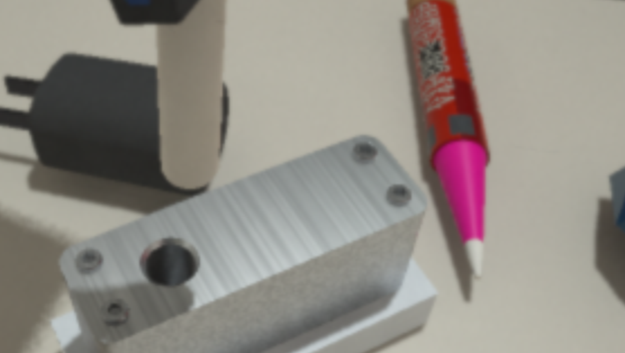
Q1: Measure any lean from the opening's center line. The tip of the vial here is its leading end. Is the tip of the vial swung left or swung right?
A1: It's swung left.
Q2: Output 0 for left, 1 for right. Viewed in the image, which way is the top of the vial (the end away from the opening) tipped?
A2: 1
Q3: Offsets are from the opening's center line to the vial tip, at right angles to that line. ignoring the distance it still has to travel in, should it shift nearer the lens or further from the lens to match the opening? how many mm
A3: further from the lens, 2.7 mm
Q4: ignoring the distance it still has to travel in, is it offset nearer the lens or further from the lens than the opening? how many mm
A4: nearer the lens, 2.7 mm
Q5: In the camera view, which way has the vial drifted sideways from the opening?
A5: To the right
